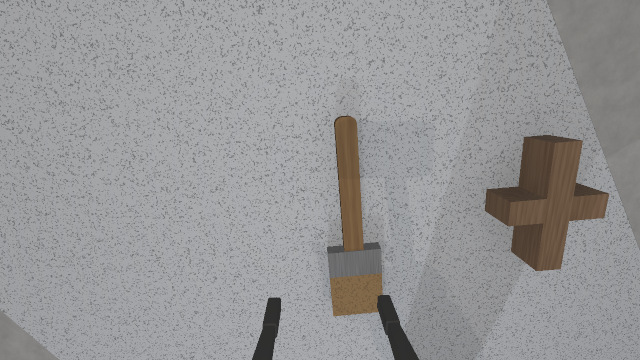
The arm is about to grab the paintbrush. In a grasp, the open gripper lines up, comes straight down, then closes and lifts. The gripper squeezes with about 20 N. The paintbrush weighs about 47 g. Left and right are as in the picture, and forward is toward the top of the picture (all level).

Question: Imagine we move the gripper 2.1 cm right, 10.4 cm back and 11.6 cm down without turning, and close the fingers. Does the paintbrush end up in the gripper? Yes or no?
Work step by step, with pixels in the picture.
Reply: Open fingertips: [317, 311] and [367, 310]
Their height above the table: 0.8 cm
Way in: a finger hits the paintbrush at [373, 309].
Answer: No

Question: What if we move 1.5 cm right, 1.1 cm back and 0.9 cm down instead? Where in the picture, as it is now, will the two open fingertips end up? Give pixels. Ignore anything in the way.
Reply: [310, 307] and [399, 305]

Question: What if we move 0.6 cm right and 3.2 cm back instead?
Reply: [293, 351] and [384, 349]

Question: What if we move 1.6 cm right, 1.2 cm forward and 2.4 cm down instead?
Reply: [312, 257] and [396, 256]

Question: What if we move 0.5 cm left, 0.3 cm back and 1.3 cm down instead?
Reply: [273, 292] and [362, 290]

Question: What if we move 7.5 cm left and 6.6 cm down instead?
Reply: [187, 243] and [256, 241]

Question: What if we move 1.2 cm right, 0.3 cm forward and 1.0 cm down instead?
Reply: [304, 284] and [394, 283]
